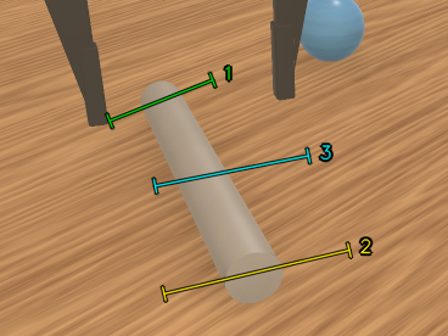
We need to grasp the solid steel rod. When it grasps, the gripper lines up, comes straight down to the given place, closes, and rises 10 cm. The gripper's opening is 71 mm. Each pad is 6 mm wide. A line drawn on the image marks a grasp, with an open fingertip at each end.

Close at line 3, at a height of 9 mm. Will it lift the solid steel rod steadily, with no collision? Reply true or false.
true
